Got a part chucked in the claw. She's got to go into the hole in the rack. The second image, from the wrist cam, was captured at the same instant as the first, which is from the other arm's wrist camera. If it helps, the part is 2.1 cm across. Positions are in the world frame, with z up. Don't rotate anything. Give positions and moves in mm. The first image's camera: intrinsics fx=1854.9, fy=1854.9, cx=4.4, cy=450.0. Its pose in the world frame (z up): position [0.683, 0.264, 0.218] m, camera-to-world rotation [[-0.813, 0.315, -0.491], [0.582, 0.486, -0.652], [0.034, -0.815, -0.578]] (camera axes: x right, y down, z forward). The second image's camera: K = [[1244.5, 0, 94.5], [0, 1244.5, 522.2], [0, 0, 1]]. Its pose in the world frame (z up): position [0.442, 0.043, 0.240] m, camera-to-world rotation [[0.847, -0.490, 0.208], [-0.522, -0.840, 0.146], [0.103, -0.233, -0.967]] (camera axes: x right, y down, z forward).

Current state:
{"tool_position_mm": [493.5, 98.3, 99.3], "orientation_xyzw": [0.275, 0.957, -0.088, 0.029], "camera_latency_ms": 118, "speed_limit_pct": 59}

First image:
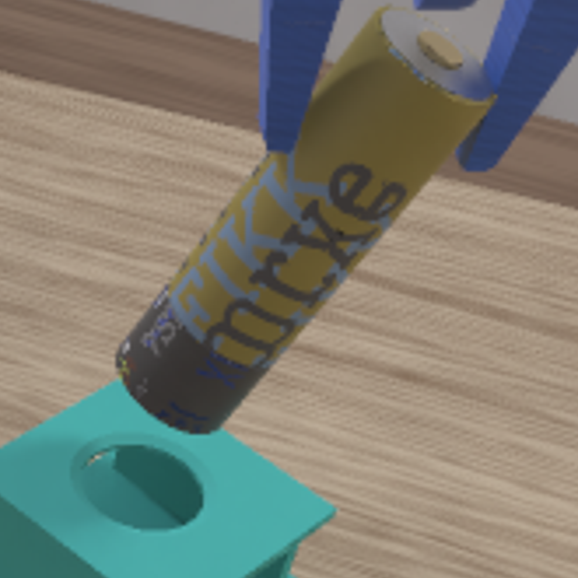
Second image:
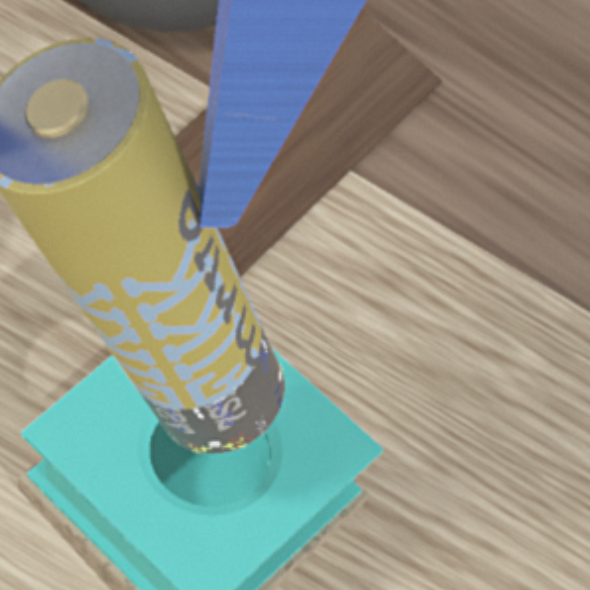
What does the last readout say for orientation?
[0.275, 0.957, -0.088, 0.029]
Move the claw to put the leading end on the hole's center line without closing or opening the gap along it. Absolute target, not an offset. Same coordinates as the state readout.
[493.5, 98.3, 99.3]
